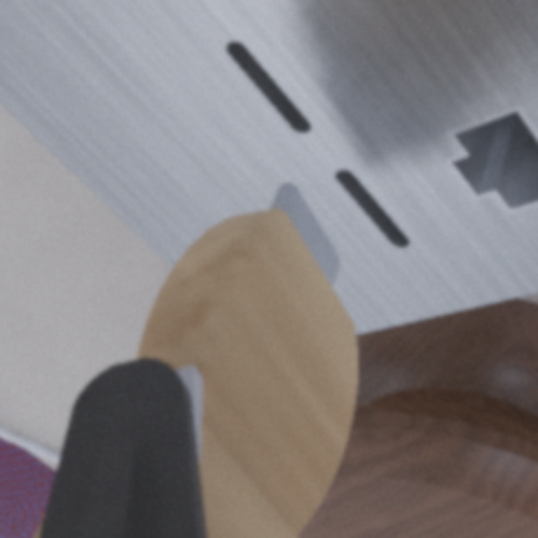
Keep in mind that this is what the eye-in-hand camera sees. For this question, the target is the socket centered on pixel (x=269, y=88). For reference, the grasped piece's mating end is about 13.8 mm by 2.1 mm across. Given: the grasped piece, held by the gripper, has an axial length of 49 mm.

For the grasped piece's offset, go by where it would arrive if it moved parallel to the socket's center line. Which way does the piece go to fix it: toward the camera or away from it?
Toward the camera, 7.0 mm.
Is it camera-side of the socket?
No.
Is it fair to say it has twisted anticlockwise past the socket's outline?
No
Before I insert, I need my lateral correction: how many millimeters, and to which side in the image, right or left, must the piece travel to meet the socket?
9.8 mm, left
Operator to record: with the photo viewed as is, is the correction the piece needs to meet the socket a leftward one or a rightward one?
Leftward
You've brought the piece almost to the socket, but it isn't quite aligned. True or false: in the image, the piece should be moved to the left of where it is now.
True
